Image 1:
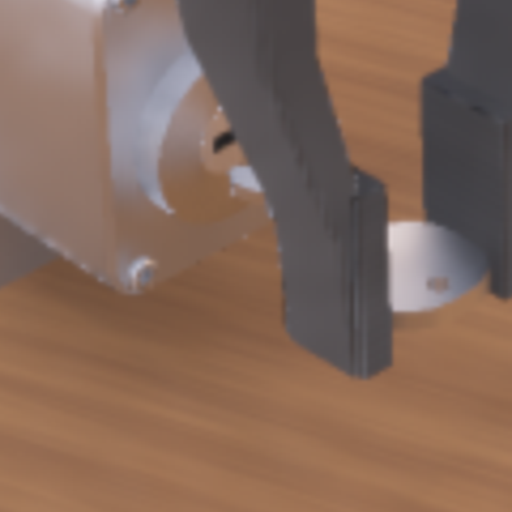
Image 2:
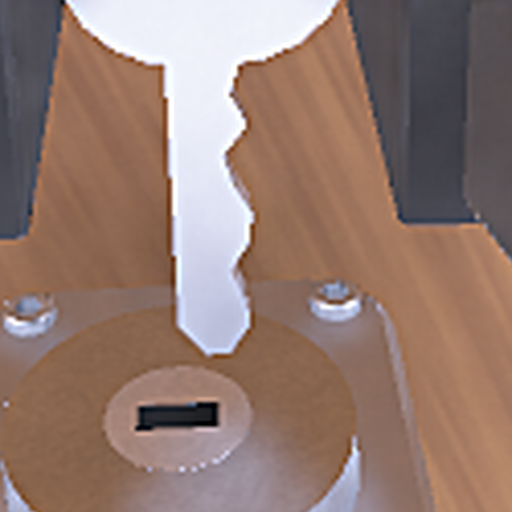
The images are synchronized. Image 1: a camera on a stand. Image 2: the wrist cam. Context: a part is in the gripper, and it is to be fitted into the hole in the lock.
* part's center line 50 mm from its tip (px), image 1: (457, 303)
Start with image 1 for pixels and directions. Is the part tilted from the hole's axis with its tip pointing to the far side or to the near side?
far side
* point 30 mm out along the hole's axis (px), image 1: (364, 219)
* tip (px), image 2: (217, 344)
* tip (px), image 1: (234, 174)
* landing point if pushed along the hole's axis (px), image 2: (220, 391)
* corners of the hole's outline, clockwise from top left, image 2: (137, 406), (218, 402), (219, 427), (136, 431)
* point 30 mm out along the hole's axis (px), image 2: (153, 100)
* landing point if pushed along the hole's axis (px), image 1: (213, 161)
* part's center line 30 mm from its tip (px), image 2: (205, 36)
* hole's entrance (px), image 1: (230, 137)
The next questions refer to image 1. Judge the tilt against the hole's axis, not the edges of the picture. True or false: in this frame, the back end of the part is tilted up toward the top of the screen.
True
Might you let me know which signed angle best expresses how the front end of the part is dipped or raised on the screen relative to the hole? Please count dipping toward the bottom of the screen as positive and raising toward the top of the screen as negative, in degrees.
+2°
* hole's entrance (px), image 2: (177, 416)
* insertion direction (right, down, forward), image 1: [-0.71, -0.50, 0.50]
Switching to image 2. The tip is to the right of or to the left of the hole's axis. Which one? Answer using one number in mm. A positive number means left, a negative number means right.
-3.8
